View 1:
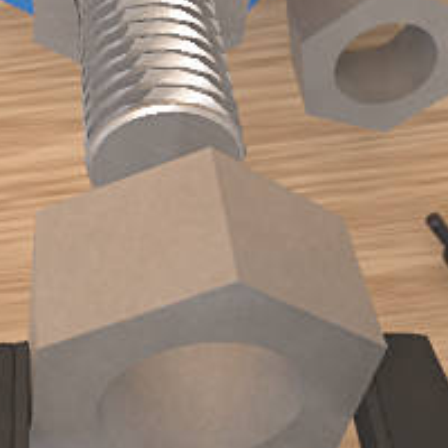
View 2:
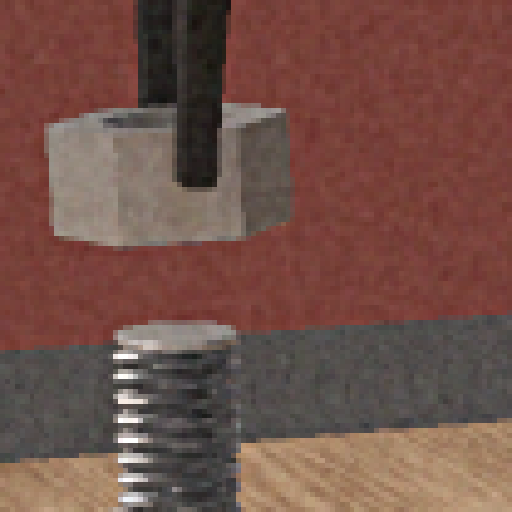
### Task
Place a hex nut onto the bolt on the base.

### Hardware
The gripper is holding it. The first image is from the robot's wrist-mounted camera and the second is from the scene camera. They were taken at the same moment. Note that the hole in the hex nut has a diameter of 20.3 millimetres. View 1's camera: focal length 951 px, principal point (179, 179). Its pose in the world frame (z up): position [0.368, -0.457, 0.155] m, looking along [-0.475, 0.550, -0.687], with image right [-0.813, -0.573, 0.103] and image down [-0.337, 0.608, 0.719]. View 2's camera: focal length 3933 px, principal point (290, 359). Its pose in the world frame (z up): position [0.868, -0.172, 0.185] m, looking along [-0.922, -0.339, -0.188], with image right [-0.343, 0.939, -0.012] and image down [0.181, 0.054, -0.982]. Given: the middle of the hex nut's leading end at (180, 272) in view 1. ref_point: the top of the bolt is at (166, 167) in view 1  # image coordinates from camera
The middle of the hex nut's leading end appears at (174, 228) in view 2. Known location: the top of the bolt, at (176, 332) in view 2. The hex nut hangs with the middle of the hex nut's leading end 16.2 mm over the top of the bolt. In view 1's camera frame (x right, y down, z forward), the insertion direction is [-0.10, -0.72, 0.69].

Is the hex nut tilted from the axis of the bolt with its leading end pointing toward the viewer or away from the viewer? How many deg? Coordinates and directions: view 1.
Away, 2°
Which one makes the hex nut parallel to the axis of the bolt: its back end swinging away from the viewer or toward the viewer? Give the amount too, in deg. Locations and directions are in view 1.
Away, 2°
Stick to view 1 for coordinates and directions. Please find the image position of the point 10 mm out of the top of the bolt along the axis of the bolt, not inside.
(174, 230)
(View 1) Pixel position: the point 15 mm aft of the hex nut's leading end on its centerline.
(198, 389)
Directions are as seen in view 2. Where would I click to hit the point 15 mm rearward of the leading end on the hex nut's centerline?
(168, 131)
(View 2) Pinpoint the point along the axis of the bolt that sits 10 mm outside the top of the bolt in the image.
(175, 268)
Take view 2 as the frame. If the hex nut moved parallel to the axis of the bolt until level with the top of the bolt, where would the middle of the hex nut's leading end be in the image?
(176, 332)
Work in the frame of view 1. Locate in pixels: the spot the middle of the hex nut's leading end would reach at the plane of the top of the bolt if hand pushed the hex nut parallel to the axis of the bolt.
(166, 166)
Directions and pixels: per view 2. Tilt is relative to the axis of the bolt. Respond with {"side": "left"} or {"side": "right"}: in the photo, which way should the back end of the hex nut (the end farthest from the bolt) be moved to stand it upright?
{"side": "right"}
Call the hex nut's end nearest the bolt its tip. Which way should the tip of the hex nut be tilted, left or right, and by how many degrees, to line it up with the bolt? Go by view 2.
Left, 3 degrees
